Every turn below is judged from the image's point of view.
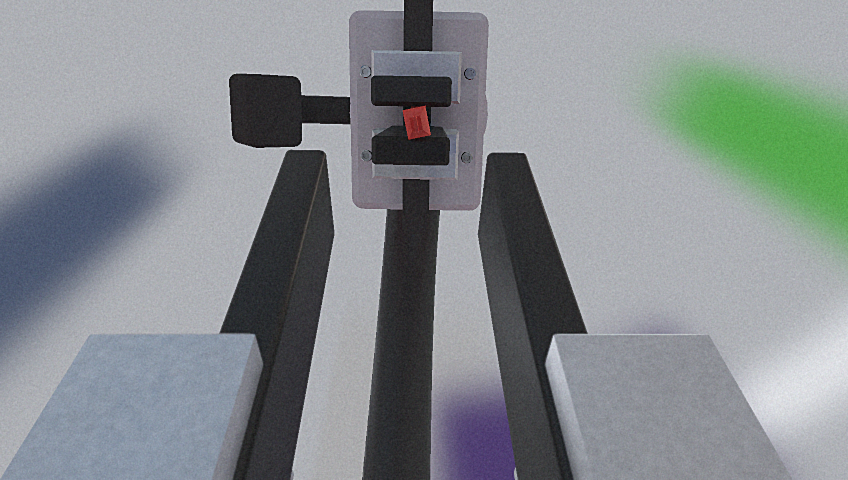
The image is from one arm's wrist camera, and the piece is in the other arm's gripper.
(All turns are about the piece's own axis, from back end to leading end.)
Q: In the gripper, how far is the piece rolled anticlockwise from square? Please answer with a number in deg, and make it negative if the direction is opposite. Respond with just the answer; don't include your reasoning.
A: 12
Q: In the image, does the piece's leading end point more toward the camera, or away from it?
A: Toward
